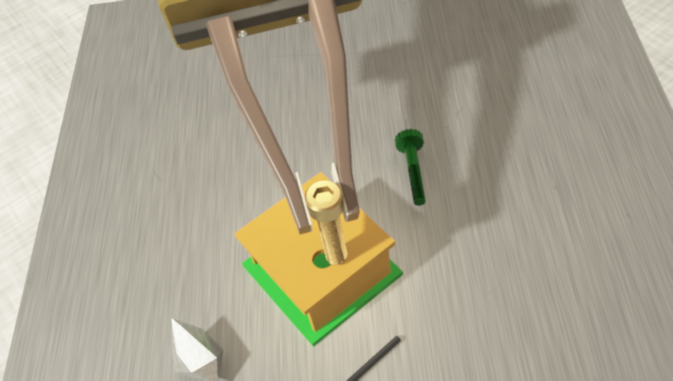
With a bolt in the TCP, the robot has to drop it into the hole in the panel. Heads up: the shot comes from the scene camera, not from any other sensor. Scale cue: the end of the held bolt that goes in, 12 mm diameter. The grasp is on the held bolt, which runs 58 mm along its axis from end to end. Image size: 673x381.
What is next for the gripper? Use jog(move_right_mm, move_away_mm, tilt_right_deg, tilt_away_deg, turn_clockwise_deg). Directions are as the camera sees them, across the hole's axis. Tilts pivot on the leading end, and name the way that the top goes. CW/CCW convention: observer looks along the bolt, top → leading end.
jog(-7.6, 1.9, 0, 0, 0)

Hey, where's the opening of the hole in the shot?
(323, 258)

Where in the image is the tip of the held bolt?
(336, 256)

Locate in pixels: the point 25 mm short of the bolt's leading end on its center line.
(331, 231)

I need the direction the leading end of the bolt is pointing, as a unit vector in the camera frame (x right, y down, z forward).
[0.11, 0.58, 0.80]

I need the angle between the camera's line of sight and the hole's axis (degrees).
31°

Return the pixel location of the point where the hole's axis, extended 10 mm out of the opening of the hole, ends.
(320, 249)

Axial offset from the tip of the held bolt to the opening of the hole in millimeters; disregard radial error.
2 mm

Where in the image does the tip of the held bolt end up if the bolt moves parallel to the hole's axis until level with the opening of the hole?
(337, 258)

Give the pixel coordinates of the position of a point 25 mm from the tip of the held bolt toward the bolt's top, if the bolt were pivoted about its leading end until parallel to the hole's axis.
(331, 231)

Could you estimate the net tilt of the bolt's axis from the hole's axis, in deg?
0°
